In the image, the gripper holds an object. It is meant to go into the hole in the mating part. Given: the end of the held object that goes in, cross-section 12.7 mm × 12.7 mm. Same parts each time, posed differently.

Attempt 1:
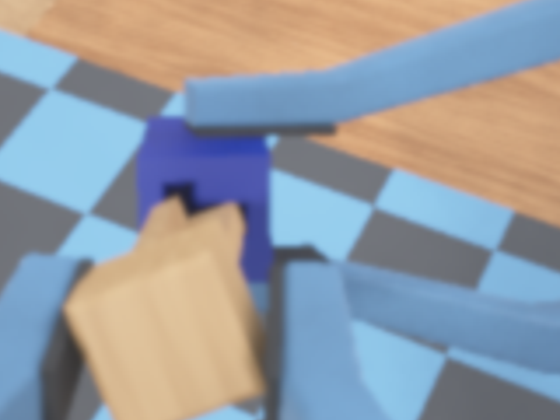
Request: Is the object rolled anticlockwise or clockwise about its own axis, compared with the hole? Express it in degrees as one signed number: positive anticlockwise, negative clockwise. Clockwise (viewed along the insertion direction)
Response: +20
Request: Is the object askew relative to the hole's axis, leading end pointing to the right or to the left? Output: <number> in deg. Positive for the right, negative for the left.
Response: +3
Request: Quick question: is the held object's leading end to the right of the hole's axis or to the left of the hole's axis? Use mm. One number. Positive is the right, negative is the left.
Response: 0
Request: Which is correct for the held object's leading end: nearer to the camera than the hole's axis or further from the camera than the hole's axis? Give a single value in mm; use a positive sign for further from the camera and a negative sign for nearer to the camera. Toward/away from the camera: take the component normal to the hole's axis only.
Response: 0
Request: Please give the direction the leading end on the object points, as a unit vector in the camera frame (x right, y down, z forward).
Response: [-0.03, -0.13, 0.99]

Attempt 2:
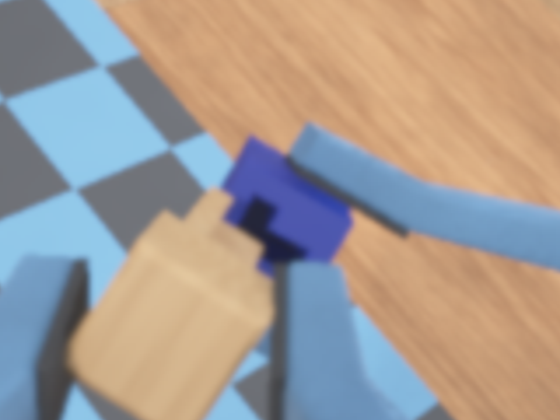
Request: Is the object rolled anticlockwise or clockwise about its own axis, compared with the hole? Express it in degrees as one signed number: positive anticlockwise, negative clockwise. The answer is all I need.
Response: -3
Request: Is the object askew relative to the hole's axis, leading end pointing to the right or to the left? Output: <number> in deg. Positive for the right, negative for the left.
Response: +3
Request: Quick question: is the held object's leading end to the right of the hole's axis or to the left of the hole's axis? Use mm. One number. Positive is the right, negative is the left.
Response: -7
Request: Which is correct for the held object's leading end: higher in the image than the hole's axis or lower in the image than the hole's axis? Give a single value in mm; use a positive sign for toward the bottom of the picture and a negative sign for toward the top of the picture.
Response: -5
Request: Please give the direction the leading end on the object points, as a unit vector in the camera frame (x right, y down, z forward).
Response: [0.03, -0.10, 0.99]

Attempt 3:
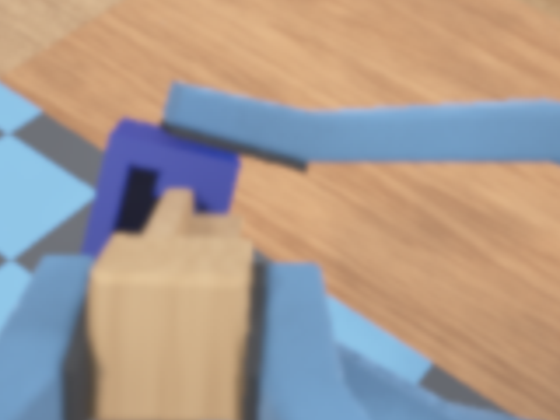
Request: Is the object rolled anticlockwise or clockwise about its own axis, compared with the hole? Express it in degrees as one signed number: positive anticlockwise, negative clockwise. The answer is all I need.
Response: +12
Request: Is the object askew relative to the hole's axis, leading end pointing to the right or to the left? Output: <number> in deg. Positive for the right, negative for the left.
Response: +4
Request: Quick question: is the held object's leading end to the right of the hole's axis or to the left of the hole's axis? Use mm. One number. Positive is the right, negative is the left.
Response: +8
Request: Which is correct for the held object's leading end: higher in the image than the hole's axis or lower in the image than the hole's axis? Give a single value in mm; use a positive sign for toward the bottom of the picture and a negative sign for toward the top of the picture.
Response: +2
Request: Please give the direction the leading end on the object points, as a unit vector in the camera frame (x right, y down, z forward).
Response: [-0.03, -0.13, 0.99]

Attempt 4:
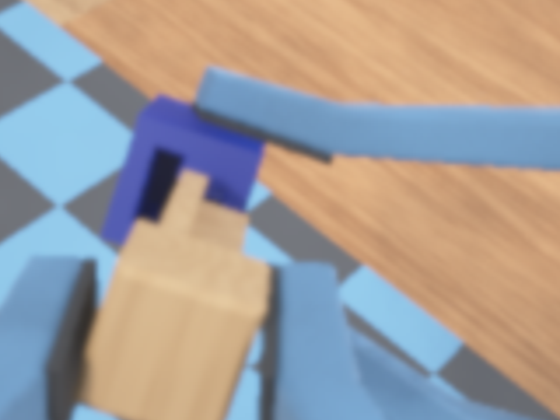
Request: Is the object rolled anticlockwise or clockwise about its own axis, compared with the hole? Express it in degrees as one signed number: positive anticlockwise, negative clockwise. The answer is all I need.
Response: -1
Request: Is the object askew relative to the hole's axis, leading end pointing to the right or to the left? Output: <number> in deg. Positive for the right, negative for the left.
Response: +1
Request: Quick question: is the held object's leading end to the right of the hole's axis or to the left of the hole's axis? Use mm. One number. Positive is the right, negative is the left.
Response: +5
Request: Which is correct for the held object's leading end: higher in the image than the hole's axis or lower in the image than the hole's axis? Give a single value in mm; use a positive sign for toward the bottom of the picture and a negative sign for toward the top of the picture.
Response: +2
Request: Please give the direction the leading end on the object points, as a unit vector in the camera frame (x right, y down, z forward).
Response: [-0.02, -0.17, 0.98]

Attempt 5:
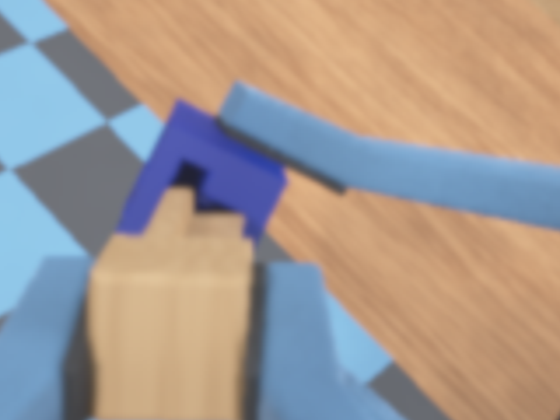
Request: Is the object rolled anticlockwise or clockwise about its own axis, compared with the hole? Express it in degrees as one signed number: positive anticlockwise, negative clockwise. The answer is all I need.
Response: +25
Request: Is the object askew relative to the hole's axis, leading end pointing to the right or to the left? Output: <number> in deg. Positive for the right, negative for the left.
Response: +3
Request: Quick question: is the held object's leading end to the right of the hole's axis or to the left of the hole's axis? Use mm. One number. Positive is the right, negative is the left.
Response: +1
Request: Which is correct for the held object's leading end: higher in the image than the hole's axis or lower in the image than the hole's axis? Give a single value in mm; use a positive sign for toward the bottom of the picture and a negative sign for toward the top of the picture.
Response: +1
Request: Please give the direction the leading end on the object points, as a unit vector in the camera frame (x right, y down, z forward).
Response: [-0.03, -0.13, 0.99]

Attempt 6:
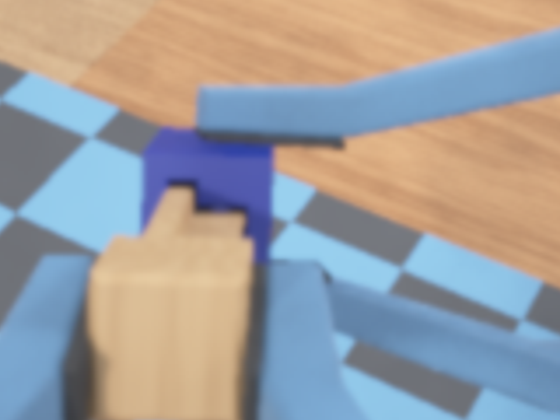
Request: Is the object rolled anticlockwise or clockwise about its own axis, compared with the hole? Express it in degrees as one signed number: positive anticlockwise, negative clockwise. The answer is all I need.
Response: 0
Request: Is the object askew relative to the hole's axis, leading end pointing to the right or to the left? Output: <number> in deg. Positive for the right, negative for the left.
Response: 0
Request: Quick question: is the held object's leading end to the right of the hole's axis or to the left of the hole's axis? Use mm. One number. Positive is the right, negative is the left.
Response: 0
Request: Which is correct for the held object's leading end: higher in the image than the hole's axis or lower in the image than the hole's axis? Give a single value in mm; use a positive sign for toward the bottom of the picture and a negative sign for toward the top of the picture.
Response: 0
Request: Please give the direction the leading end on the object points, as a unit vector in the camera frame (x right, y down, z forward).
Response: [-0.03, -0.13, 0.99]

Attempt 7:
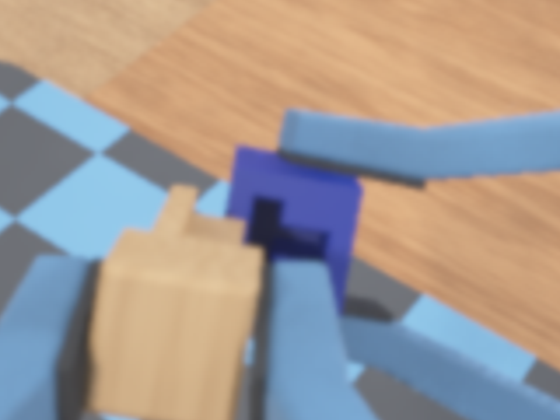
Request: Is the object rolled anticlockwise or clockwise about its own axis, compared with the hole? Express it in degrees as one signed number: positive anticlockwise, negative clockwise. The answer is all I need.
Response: 0
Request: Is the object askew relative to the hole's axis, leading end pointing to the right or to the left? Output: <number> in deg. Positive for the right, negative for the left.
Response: +1
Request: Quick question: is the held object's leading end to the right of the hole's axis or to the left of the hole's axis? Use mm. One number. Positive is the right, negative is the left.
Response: -14
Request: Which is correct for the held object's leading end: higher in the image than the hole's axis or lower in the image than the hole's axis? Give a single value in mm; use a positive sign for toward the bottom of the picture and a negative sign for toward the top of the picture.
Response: -3
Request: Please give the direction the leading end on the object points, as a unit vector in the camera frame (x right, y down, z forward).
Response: [-0.03, -0.13, 0.99]

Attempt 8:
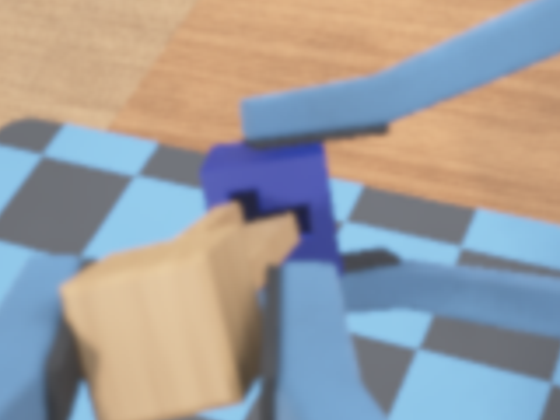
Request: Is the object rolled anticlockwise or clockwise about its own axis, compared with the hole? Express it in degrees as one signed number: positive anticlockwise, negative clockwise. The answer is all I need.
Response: +6
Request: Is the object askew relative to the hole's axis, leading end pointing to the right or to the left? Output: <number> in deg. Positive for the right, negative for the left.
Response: +10
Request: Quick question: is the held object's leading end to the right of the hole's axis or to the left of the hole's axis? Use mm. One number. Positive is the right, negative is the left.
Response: -2
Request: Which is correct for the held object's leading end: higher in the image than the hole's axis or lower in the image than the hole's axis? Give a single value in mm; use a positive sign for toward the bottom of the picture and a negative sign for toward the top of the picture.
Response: -1
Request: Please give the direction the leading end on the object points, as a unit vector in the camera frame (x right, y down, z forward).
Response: [0.14, -0.11, 0.99]
